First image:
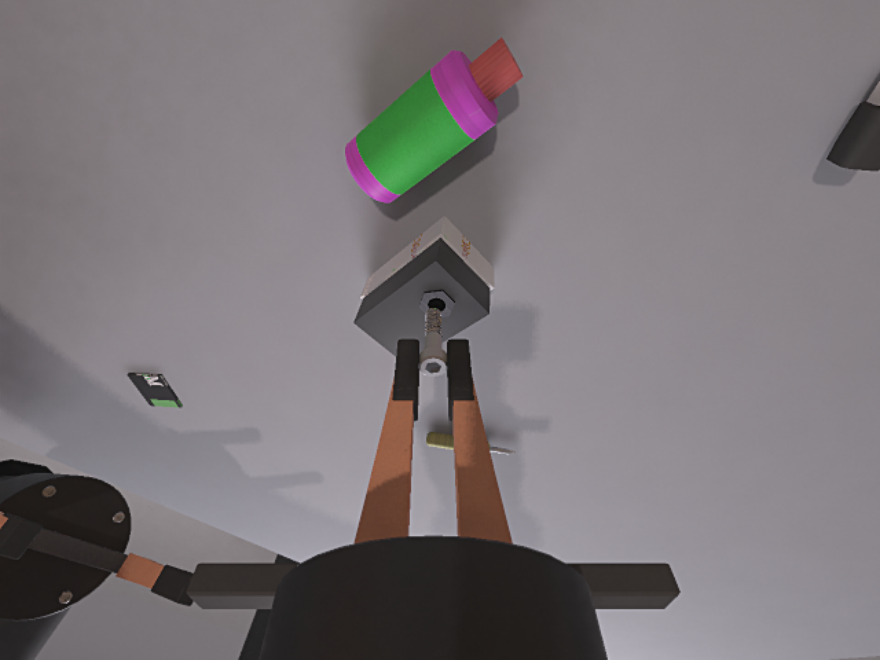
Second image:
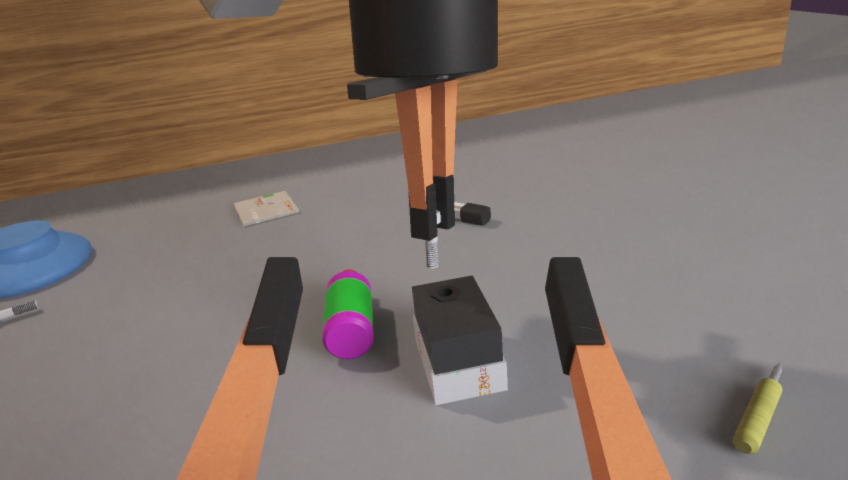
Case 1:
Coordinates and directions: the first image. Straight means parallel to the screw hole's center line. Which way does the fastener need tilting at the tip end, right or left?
Right
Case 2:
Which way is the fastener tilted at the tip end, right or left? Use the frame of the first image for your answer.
Left
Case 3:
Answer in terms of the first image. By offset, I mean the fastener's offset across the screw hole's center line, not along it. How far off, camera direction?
6.1 mm too close to the camera.
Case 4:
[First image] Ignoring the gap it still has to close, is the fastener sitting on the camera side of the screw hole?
Yes
